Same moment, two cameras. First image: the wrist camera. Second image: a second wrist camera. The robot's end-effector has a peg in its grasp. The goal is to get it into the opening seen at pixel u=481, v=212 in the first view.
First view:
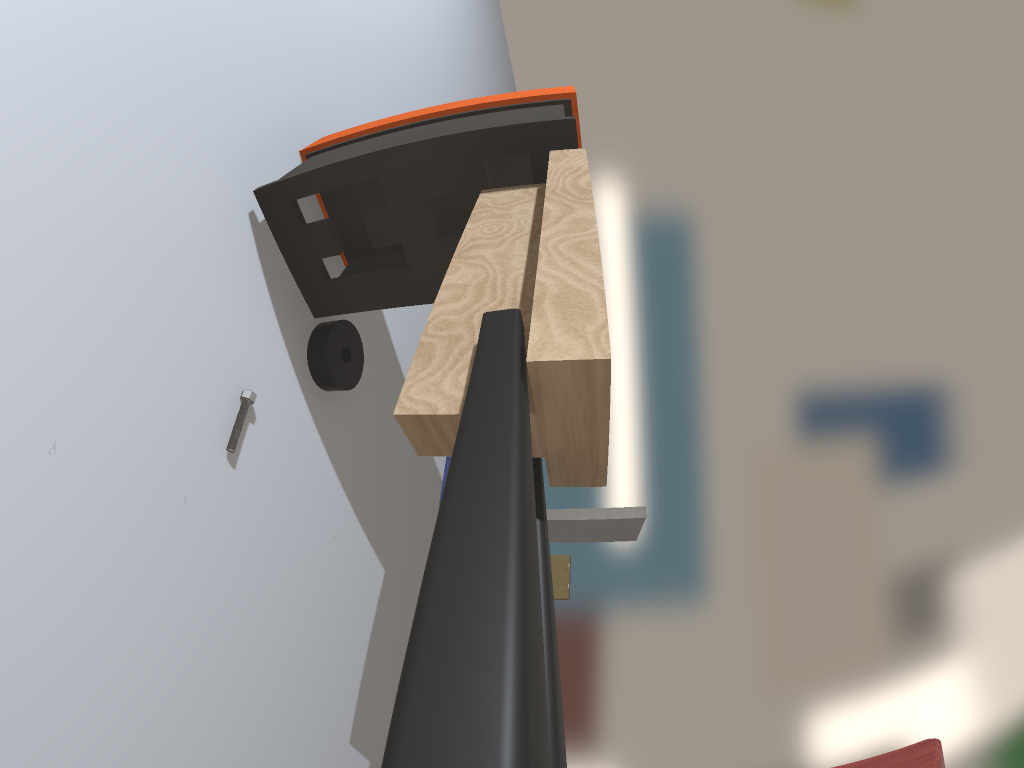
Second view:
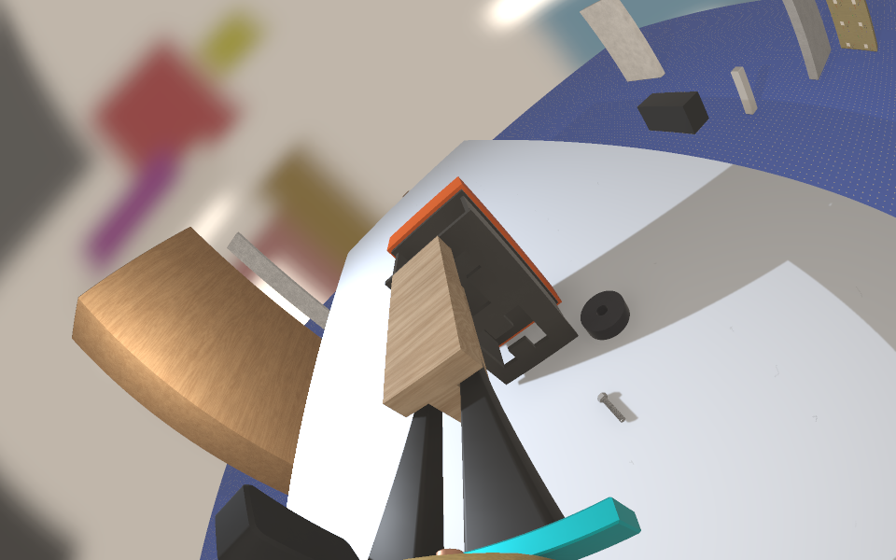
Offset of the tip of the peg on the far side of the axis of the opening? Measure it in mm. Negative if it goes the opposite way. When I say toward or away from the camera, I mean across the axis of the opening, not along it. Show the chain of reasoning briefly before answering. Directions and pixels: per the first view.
The first view: tip at [536, 201], opening at [481, 212]
The second view: tip at [435, 276], opening at [461, 291]
Let g be the gap along the axis, d the offset away from the first view's camera, and s the offset to the right in the first view
s ≈ 18.9 mm
In the first view it looks -11.0 mm out along the axis: 0.43 g + 0.9 d - 0.12 s = -11.0
In the second view it looks -12.7 mm out along the axis: 0.53 g - 0.12 d - 0.84 s = -12.7
Solving: g = 3.4 mm, d = -11.3 mm
Answer: -11.3
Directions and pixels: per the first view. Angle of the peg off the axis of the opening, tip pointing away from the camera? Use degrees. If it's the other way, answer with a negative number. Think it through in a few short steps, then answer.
Tip at [536, 201]
50 mm back along its center line: [525, 276]
If it were straight, that would be at [528, 271]
The difference has a component of 5.5 px away from the camera
At about 3.19 px/mm, that's 5.5 / 3.19 = 1.7 mm
Its tail end leans asin(1.7 / 50) = 2° that way, so its tip points toward the camera
Answer: -2
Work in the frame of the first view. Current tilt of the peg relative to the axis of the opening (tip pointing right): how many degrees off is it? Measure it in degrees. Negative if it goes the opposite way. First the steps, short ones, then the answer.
Tip at [536, 201]
50 mm back along its center line: [525, 276]
If it were straight, that would be at [528, 271]
The difference has a component of 1.1 px left
At about 3.77 px/mm, that's 1.1 / 3.77 = 0.3 mm
Its tail end leans asin(0.3 / 50) = 0° that way
Answer: 0
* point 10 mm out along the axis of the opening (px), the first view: [477, 223]
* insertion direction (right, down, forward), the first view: [0.09, -0.73, 0.68]
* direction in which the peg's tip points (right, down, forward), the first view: [0.11, -0.75, 0.66]
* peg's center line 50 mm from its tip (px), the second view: [442, 323]
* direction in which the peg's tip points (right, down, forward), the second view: [-0.10, -0.48, 0.87]
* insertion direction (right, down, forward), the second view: [-0.07, -0.49, 0.87]
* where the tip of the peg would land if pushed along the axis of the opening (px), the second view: [435, 273]
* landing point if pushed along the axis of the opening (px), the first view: [537, 198]
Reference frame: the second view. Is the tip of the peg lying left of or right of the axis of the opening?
left
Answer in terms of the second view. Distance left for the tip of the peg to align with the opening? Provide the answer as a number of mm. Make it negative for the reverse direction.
-15.0
